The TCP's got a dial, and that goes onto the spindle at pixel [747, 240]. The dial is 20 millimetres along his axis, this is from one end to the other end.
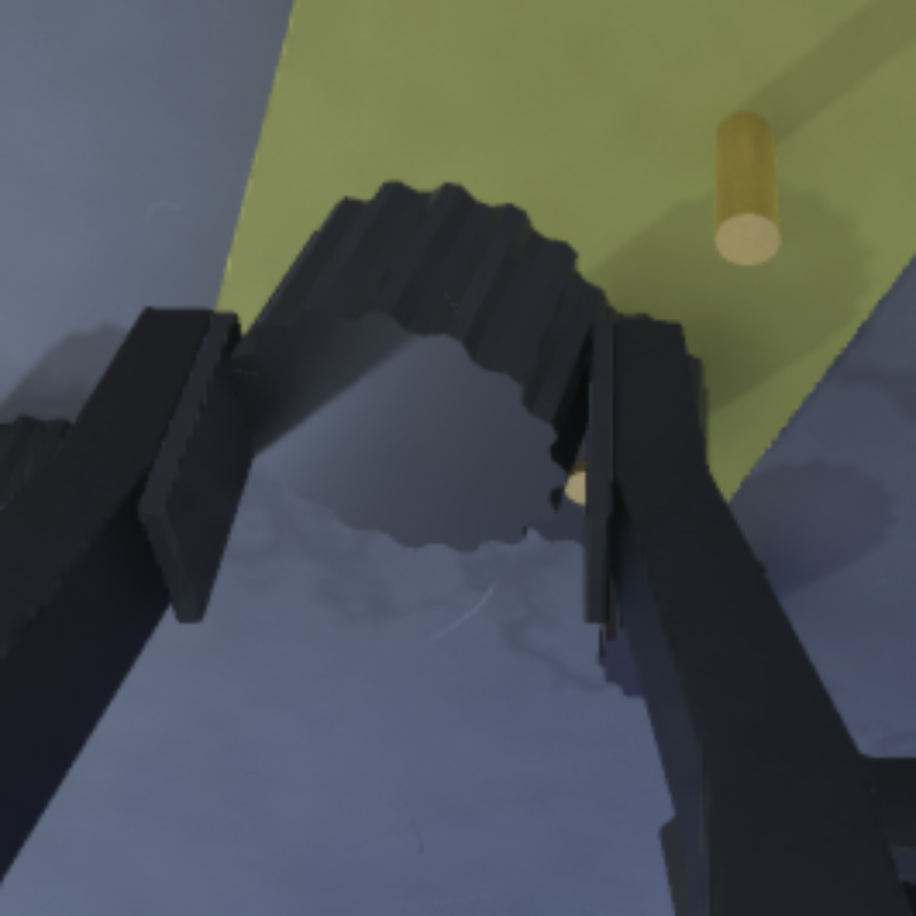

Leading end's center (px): (461, 311)
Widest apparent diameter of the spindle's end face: 65 px
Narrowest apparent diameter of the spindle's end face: 51 px
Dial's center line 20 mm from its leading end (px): (397, 439)
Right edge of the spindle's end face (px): (779, 243)
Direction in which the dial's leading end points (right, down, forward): [0.17, -0.70, 0.69]
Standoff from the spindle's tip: 19 mm
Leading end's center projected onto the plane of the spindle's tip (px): (482, 210)
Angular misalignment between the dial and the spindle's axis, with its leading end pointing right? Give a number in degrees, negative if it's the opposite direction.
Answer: 11
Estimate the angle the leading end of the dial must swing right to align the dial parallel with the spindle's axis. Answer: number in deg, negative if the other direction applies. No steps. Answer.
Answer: -11
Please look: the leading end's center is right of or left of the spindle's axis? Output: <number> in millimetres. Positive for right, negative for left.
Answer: -33
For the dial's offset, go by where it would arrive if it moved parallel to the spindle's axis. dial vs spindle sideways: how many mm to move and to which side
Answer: 33 mm, right
